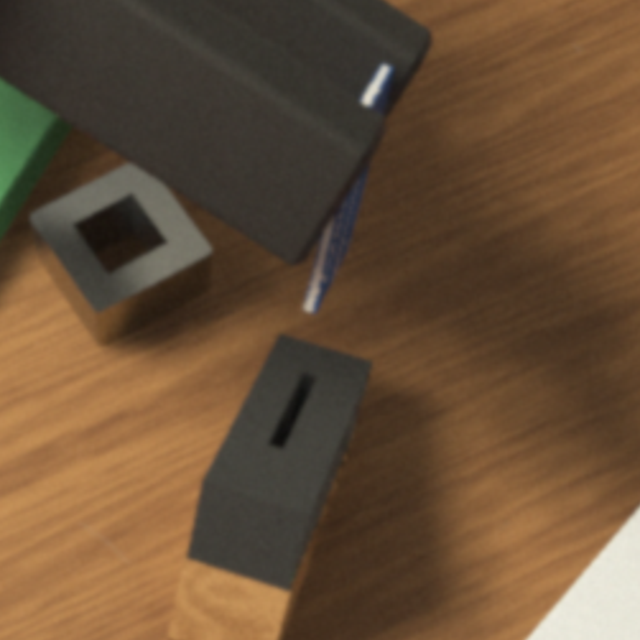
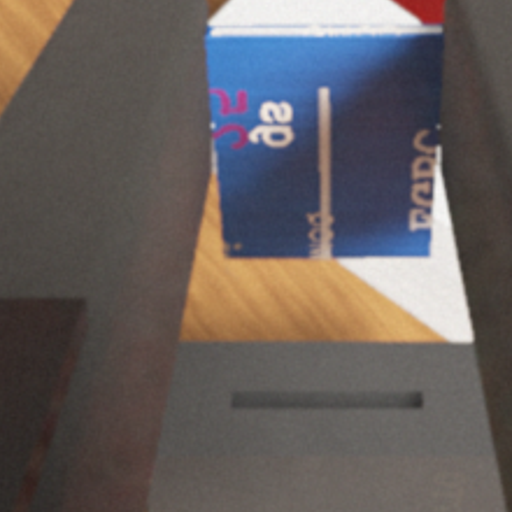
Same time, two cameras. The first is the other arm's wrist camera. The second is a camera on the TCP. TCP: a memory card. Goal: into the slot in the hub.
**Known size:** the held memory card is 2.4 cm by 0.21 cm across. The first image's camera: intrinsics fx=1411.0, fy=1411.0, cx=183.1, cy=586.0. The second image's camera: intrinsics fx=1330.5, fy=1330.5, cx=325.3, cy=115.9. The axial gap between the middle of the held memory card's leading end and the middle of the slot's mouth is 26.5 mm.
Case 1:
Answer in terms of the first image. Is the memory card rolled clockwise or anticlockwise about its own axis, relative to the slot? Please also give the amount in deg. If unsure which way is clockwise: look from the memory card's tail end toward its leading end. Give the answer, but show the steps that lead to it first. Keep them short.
Across its leading end, its midline runs from (320, 277) to (332, 281)
Matched to the slot, that would run from (320, 277) to (332, 281)
So it's rolled about 0°
So: 0°
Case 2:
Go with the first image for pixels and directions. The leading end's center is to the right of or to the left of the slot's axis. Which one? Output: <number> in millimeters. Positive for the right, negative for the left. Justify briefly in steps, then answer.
Leading end at (326, 279), slot at (293, 409)
Gap along the axis ≈ 26.5 mm
Pushed straight in, it lands at (293, 409)
Its miss has a component of 0.4 px to the right
Scale that way ≈ 5.64 px/mm
Offset = 0.4 / 5.64 = 0.1 mm
So: 0.1
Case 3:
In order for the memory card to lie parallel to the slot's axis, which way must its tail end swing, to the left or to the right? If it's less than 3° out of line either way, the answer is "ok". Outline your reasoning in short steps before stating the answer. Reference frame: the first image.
Leading end at (326, 279)
30 mm back along its center line: (369, 104)
If it were straight, that would be at (370, 105)
The difference has a component of 0.4 px to the left
At about 6.64 px/mm, that's 0.4 / 6.64 = 0.1 mm
Its tail end leans asin(0.1 / 30) = 0° that way
So: ok
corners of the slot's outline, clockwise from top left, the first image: (302, 372), (317, 376), (283, 449), (267, 444)
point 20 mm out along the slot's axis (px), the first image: (317, 312)
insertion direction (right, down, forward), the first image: [-0.15, 0.73, 0.67]
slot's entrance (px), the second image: (327, 400)
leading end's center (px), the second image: (327, 253)
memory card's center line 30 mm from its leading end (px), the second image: (325, 45)
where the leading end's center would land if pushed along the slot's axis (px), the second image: (327, 399)
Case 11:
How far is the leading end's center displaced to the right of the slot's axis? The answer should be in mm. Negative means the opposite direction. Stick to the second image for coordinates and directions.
0.0
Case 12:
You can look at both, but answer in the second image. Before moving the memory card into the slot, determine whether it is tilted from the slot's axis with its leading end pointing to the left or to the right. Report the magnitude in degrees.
0°
